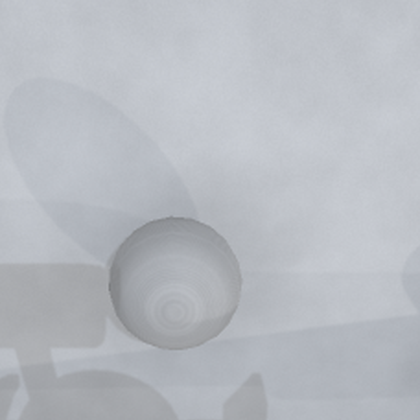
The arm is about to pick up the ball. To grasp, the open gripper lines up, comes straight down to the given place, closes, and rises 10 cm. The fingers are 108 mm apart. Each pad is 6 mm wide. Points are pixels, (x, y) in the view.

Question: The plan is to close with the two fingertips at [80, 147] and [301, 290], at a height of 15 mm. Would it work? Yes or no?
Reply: No
